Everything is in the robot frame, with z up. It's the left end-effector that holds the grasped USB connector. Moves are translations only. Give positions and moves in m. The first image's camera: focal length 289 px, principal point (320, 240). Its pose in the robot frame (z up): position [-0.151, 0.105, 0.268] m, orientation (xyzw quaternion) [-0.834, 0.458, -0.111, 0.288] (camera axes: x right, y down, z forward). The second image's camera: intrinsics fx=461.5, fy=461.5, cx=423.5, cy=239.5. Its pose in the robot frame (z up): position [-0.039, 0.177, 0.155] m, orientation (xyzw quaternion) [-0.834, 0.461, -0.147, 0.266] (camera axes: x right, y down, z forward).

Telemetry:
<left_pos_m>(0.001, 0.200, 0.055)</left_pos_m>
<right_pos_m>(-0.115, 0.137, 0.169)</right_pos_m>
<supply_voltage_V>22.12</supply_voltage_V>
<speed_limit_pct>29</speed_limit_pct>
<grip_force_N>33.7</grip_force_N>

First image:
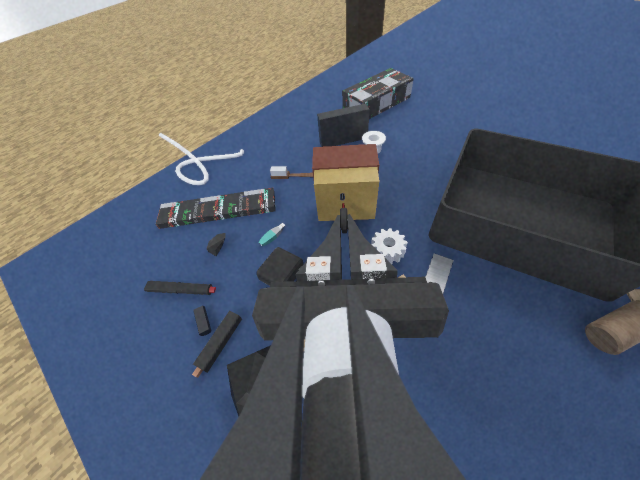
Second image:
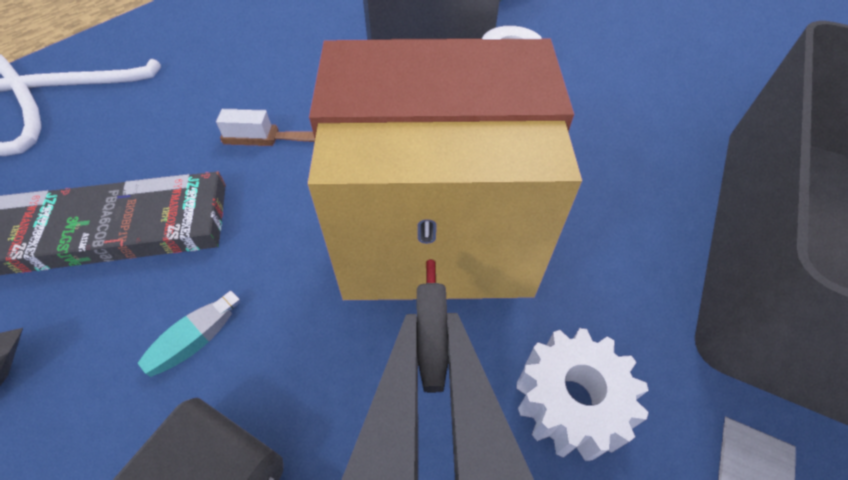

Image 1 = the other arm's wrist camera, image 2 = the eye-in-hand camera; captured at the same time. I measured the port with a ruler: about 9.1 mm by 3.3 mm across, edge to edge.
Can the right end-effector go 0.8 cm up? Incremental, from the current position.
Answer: (0.000, 0.000, 0.008)
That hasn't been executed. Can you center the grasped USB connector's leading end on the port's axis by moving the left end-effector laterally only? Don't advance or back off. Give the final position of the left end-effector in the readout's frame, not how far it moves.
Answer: (0.001, 0.201, 0.058)
